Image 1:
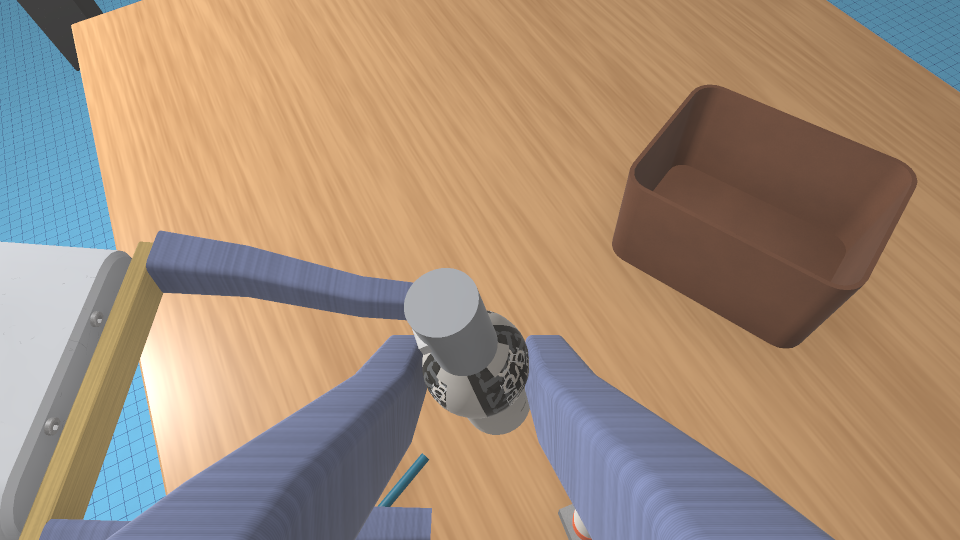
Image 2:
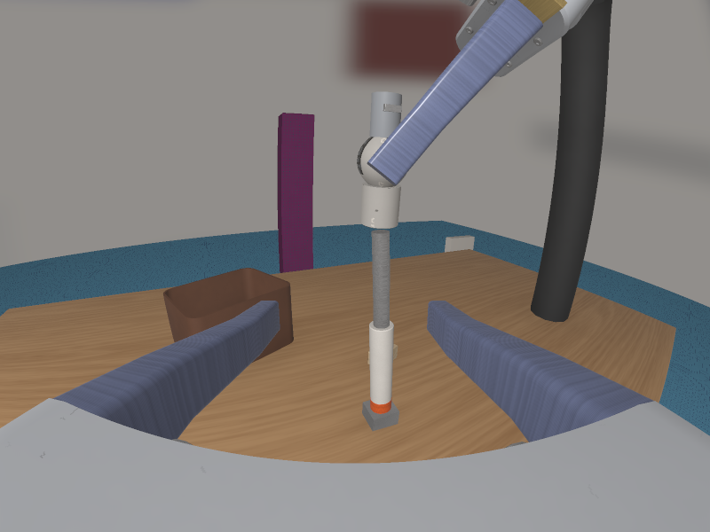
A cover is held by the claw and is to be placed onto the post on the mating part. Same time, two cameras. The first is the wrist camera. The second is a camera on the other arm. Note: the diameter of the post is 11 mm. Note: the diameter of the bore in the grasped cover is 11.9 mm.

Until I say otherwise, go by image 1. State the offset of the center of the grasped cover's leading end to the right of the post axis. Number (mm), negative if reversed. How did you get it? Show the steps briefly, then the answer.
Leading end at (497, 401), post at (626, 425)
Gap along the axis ≈ 11.9 mm
Pushed straight on, it lands at (500, 416)
Its miss has a component of 126.4 px left
Scale that way ≈ 3.58 px/mm
Offset = 126.4 / 3.58 = 35.3 mm
Answer: -35.3

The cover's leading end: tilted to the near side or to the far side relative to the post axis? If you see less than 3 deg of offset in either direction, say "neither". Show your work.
Leading end at (497, 401)
50 mm back along its center line: (455, 327)
If it were straight, that would be at (480, 307)
The difference has a component of 21.4 px to the near side
At about 4.54 px/mm, that's 21.4 / 4.54 = 4.7 mm
Its tail end leans asin(4.7 / 50) = 5° that way, so its leading end points to the far side
Answer: Far side

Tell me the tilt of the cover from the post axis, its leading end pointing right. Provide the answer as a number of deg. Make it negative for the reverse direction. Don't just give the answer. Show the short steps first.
Leading end at (497, 401)
50 mm back along its center line: (455, 327)
If it were straight, that would be at (480, 307)
The difference has a component of 21.1 px left
At about 5.03 px/mm, that's 21.1 / 5.03 = 4.2 mm
Its tail end leans asin(4.2 / 50) = 5° that way, so its leading end points right
Answer: 5
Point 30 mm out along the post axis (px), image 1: (641, 383)
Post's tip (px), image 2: (380, 231)
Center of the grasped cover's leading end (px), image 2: (379, 223)
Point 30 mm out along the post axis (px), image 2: (379, 182)
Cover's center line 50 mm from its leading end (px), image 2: (385, 118)
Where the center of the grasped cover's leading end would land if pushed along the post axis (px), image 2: (379, 247)
